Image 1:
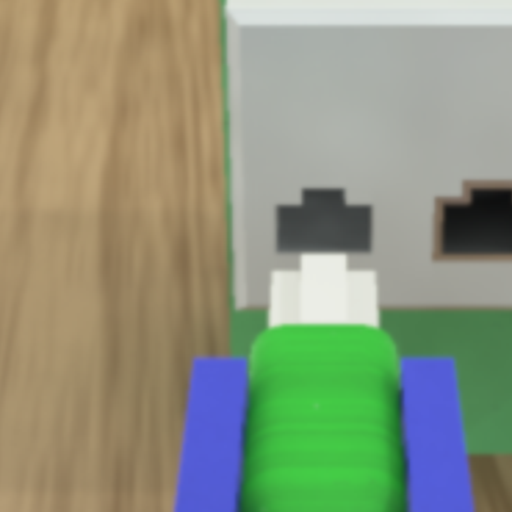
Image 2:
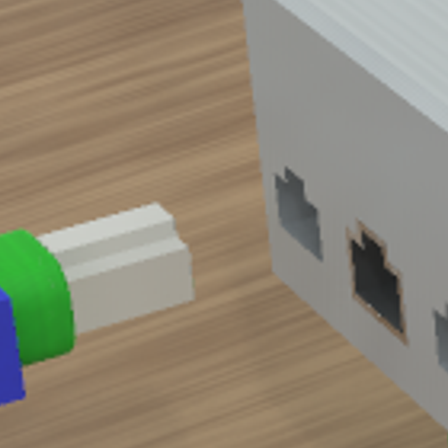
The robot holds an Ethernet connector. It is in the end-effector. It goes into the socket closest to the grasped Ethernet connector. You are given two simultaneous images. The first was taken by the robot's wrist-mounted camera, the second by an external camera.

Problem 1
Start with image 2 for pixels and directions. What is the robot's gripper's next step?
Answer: It's lined up and straight, so push it straight in.
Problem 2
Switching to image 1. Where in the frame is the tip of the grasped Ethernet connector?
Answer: (323, 294)
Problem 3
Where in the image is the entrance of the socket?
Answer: (323, 229)
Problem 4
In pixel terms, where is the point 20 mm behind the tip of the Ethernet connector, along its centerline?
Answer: (323, 395)
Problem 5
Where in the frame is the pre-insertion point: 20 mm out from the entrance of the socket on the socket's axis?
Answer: (323, 314)
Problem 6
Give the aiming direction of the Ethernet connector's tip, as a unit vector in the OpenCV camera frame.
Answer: [0.00, -0.45, 0.89]
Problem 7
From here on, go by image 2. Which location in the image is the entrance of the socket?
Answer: (298, 217)
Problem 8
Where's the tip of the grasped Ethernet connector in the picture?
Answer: (172, 253)
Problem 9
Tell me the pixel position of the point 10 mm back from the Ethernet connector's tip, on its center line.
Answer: (90, 277)
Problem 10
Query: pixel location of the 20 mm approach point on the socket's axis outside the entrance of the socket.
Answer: (137, 264)
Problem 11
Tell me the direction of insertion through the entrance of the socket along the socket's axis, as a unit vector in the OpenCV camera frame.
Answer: [0.90, -0.28, 0.34]
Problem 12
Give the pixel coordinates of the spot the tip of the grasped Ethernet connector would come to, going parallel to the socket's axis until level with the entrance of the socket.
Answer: (298, 217)
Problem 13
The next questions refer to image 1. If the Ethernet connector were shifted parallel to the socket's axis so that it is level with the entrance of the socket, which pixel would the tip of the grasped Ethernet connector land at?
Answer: (323, 229)
